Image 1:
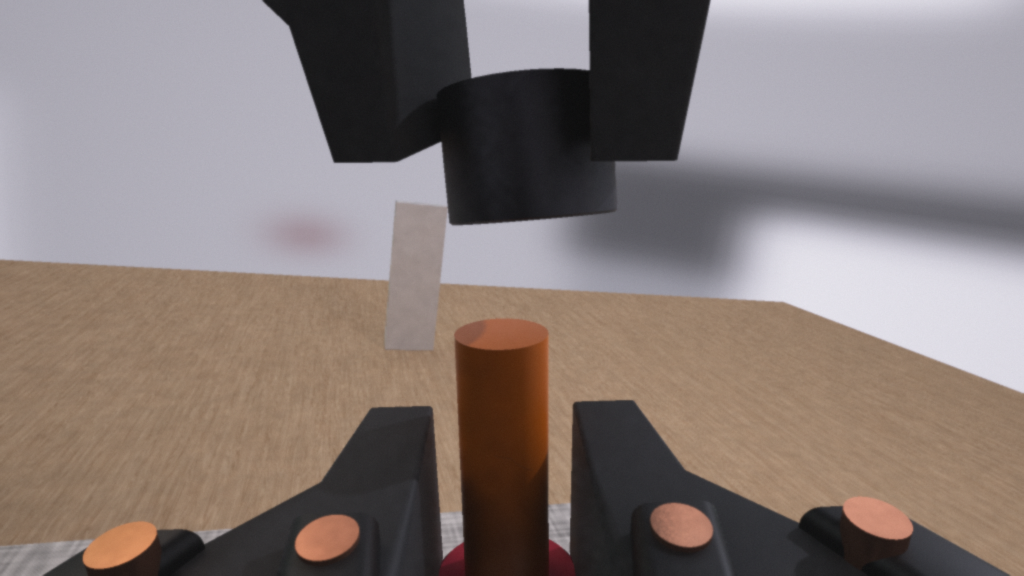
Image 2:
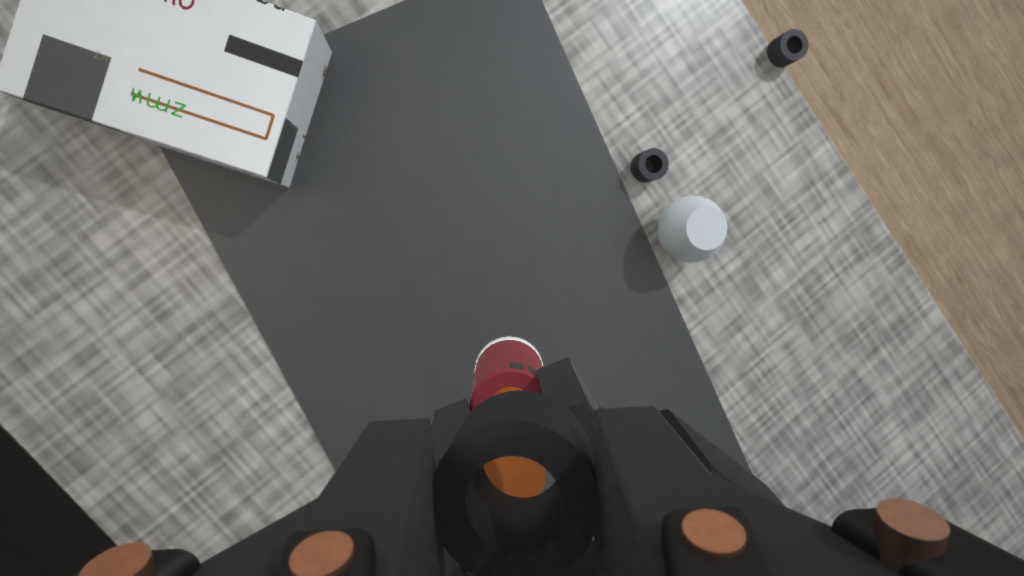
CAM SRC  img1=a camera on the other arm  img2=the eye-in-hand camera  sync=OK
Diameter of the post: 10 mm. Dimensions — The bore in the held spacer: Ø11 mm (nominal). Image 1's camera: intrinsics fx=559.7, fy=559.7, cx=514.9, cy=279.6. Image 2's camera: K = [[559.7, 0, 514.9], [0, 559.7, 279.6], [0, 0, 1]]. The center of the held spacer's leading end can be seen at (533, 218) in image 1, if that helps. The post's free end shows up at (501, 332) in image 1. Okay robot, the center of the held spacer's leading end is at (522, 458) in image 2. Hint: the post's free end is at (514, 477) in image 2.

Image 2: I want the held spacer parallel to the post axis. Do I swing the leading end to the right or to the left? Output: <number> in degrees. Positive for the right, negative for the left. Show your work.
Leading end at (522, 458)
10 mm back along its center line: (516, 488)
If it were straight, that would be at (524, 495)
The difference has a component of 8.1 px to the left
At about 8.33 px/mm, that's 8.1 / 8.33 = 1.0 mm
Its back end leans asin(1.0 / 10) = 6° that way, so its leading end points to the right
So: -6
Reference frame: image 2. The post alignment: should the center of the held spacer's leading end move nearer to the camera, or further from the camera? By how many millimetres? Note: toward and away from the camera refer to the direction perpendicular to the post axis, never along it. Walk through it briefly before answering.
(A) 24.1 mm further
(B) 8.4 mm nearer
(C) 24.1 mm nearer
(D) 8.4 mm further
Image 2: leading end at (522, 458), post at (514, 477)
Image 1: leading end at (533, 218), post at (501, 332)
Let g be the gap along the axis, d the offset away from image 2's camera, and s the offset to the right in image 2
s ≈ 1.4 mm
In image 2 it looks -2.4 mm out along the axis: 0.45 g + 0.89 d - 0.01 s = -2.4
In image 1 it looks 13.0 mm out along the axis: 0.94 g - 0.31 d - 0.11 s = 13.0
Solving: g = 11.2 mm, d = -8.4 mm
So: D
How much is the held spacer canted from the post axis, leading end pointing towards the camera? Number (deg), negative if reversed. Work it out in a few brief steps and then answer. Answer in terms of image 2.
If it were straight, the held spacer would be seen about 25° from end-on
It's seen about 21° from end-on
Its back end leans 25 - 21 = 4° nearer to the camera, so its leading end points further from the camera
So: -4
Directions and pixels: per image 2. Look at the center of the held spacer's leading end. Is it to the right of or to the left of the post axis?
Right
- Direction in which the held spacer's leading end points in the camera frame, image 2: [0.08, -0.04, 1.00]
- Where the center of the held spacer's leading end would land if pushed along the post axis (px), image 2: (519, 427)
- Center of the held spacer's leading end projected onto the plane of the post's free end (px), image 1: (533, 311)
